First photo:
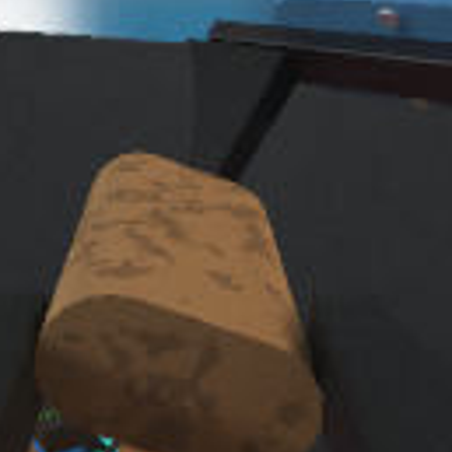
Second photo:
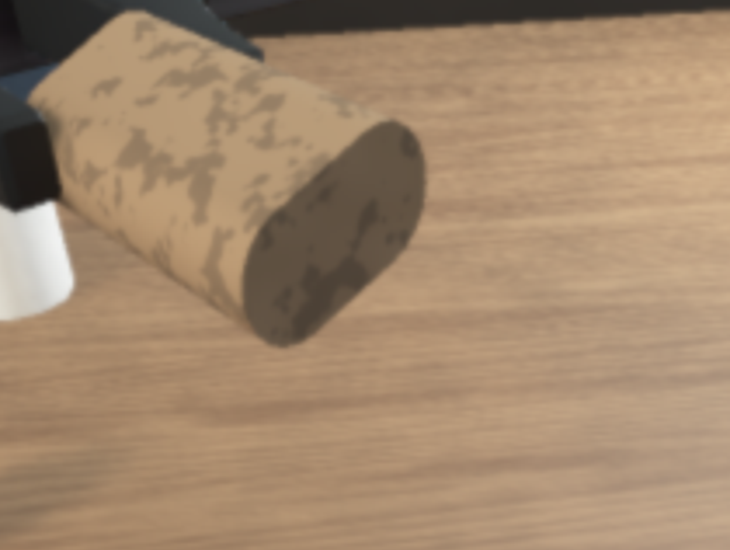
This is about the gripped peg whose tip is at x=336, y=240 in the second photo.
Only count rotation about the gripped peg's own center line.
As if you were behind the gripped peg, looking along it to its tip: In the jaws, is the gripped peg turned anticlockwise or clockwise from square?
clockwise

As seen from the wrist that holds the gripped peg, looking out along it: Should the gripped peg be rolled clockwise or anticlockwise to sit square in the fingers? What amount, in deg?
anticlockwise, 19°

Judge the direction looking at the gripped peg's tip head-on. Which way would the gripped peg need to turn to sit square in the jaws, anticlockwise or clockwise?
clockwise

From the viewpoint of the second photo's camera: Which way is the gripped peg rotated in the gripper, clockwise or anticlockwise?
anticlockwise

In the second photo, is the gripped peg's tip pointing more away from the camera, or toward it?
toward
